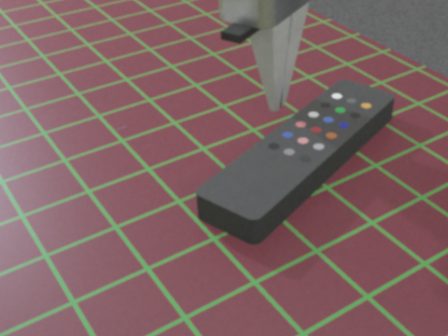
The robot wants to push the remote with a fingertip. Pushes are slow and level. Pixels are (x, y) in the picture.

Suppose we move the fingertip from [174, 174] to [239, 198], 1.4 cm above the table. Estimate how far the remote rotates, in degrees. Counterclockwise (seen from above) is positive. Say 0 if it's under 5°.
13

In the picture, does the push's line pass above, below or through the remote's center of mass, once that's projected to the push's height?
Below it

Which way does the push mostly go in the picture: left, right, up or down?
right
